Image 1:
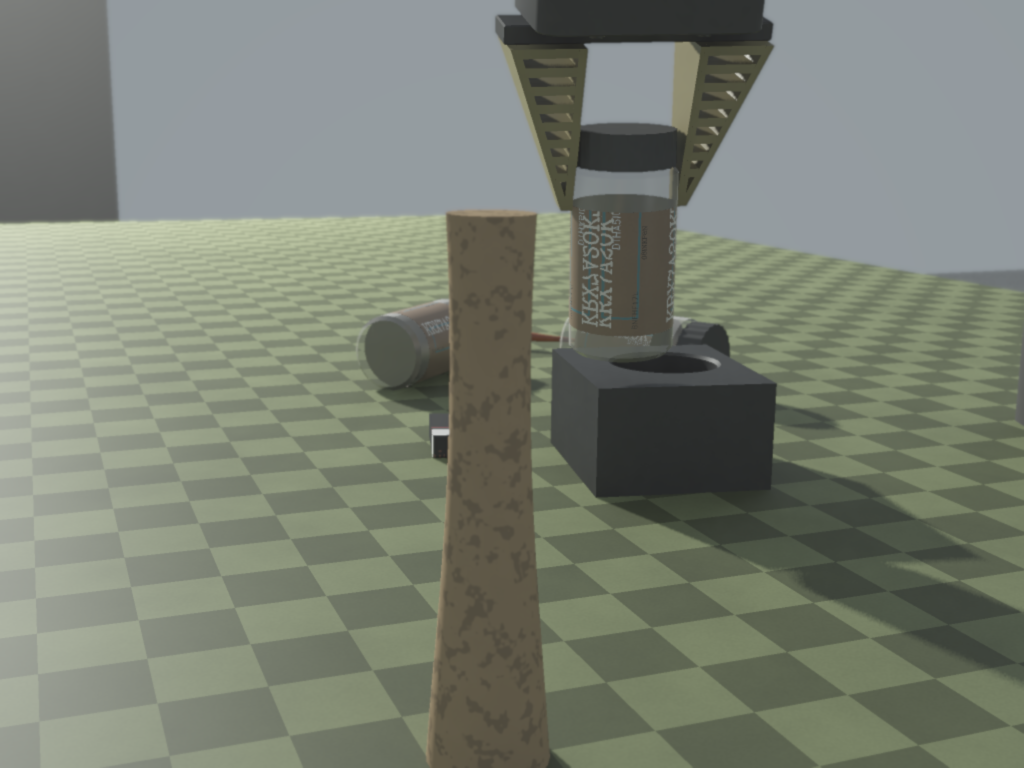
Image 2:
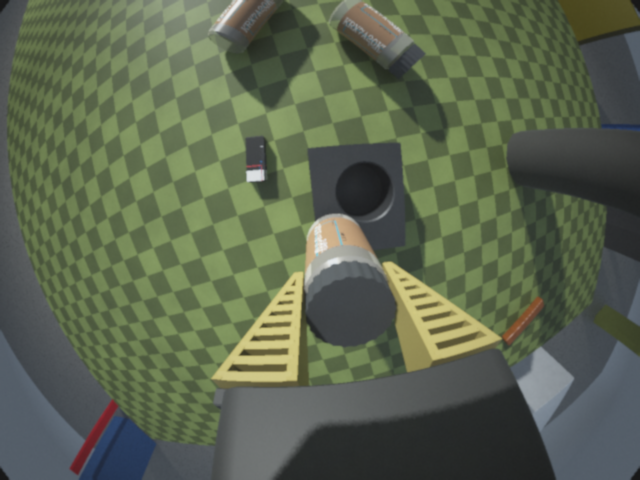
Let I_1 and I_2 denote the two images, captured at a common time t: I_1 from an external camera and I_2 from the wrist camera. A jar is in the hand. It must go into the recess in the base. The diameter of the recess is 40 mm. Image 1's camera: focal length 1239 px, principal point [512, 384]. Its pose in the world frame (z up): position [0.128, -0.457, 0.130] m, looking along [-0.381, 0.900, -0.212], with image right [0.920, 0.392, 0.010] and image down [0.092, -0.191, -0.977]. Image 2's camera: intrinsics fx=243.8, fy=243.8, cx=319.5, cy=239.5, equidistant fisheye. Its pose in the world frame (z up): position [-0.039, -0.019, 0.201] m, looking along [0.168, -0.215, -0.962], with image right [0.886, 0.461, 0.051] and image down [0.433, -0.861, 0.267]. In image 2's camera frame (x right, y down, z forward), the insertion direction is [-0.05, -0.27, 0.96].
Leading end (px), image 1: [620, 348]
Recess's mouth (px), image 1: [664, 362]
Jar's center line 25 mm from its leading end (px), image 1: [621, 279]
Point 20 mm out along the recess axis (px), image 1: [666, 309]
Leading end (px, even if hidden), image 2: [335, 239]
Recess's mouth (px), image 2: [366, 192]
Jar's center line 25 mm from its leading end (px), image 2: [338, 256]
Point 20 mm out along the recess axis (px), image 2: [373, 194]
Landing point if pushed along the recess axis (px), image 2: [333, 235]
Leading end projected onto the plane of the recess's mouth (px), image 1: [619, 379]

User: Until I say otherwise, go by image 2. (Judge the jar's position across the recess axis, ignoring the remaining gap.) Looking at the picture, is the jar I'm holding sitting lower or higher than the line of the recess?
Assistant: lower

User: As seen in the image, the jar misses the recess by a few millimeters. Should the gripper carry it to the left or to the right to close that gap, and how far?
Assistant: To the right, 22.1 mm

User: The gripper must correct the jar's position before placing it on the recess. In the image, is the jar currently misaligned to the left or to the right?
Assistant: To the left

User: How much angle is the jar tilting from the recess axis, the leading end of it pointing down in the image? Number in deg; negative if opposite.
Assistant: -6

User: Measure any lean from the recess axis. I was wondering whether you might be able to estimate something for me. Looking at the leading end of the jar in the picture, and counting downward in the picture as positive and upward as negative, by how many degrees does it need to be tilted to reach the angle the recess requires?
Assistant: +6°

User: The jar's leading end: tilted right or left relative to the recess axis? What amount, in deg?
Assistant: Right, 1°

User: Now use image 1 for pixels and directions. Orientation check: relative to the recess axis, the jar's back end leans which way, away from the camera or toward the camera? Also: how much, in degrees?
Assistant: Toward, 6°

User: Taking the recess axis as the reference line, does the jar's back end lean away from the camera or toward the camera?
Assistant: Toward
